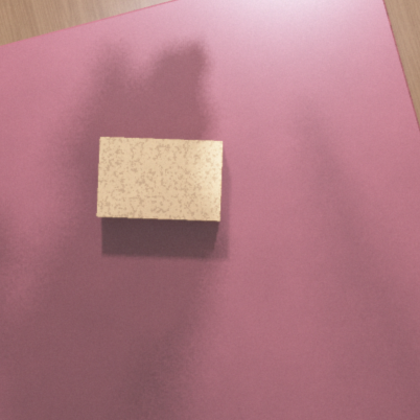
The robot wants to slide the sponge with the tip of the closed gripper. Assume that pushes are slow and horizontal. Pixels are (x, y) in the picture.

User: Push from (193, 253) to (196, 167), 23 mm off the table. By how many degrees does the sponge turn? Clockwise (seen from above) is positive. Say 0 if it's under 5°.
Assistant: -40
